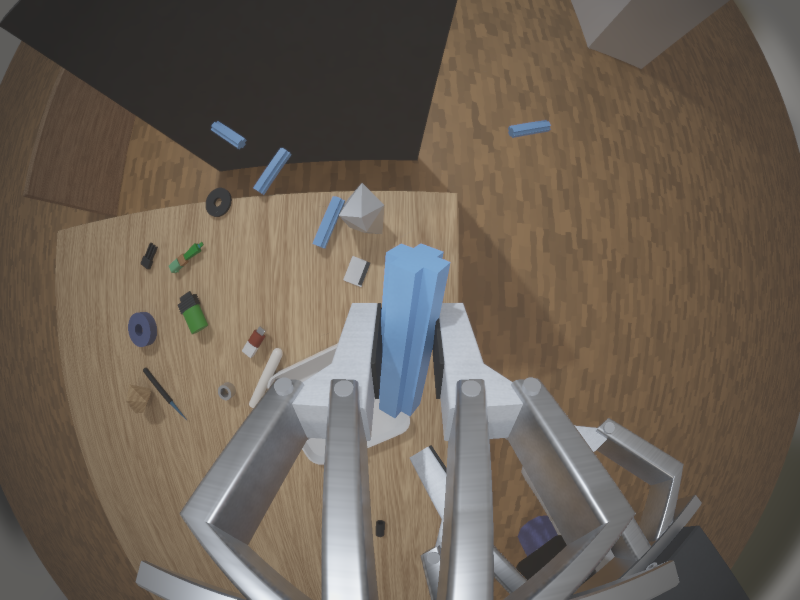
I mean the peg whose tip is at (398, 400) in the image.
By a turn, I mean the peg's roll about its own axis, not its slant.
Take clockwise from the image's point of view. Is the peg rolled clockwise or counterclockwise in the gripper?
Clockwise
